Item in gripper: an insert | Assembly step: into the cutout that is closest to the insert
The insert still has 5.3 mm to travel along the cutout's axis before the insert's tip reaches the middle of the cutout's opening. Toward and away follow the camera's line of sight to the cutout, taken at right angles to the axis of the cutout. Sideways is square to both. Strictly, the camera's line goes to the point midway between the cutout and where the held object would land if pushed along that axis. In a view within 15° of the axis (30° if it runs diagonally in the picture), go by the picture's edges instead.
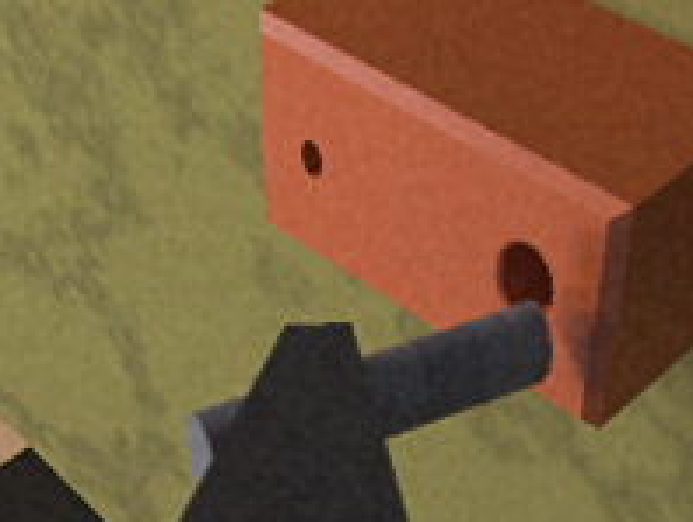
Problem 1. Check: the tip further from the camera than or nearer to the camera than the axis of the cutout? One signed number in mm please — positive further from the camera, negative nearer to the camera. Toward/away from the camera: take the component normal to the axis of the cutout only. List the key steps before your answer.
Tip at [534, 342], cutout at [524, 284]
Gap along the axis ≈ 5.3 mm
Pushed straight in, it lands at [566, 317]
Its miss has a component of 12.5 px nearer to the camera
Scale that way ≈ 5.93 px/mm
Offset = 12.5 / 5.93 = 2.1 mm
Final answer: -2.1
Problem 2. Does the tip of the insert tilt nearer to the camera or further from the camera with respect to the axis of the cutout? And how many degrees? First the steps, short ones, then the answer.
If it were straight, the insert would be seen about 53° from end-on
It's seen about 62° from end-on
Its rear end leans 62 - 53 = 9° further from the camera, so its tip points nearer to the camera
Final answer: 9 degrees nearer
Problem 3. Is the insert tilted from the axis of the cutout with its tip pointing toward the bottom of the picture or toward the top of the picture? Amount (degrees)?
17 degrees down
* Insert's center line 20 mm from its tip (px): [362, 402]
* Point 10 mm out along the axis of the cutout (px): [463, 330]
